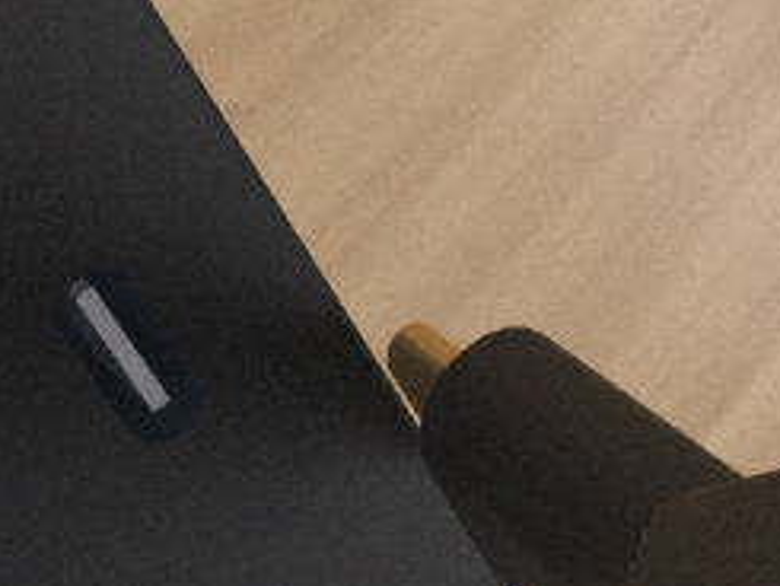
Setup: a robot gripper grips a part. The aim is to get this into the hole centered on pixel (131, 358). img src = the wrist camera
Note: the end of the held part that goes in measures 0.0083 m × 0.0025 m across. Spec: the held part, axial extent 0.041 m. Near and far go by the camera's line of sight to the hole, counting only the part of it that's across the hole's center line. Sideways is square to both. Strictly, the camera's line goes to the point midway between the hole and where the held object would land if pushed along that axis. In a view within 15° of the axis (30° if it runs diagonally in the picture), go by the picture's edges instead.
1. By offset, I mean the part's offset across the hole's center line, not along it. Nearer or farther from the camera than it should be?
farther

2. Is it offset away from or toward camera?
Away

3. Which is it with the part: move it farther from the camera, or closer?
Move it closer to the camera, 13 mm.
